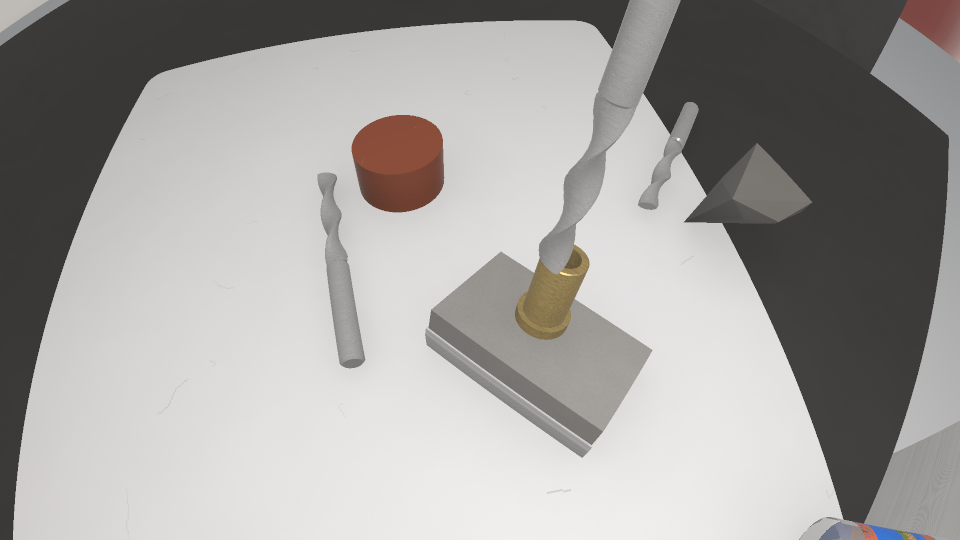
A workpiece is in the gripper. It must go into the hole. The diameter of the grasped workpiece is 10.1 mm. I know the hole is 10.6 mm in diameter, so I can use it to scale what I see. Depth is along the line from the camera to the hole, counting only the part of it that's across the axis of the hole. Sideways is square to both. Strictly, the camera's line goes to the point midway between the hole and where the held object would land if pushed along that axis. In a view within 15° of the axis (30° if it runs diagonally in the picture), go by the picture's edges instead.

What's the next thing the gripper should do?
Swing the workpiece's back end 2° left and 2° farther from the camera, pivoting on its leading end. Shift the workpiece 4.3 mm right and 8.3 mm farther from the camera. Then push it straight in.
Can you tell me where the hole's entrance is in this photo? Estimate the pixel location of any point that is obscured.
(566, 257)
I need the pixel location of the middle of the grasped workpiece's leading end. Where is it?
(549, 262)
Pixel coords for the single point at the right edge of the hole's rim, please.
(581, 263)
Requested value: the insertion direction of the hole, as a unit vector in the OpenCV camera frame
[-0.17, 0.69, 0.70]
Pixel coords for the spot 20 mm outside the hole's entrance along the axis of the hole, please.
(585, 209)
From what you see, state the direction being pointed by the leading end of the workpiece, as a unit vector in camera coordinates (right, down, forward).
[-0.19, 0.66, 0.73]
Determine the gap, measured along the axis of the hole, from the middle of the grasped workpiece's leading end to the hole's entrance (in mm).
2.4 mm
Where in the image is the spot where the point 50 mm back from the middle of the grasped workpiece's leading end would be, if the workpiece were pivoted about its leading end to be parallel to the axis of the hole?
(601, 119)
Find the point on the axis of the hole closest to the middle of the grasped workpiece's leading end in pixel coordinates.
(568, 251)
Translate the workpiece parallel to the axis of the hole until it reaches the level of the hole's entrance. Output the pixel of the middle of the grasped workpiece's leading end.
(547, 268)
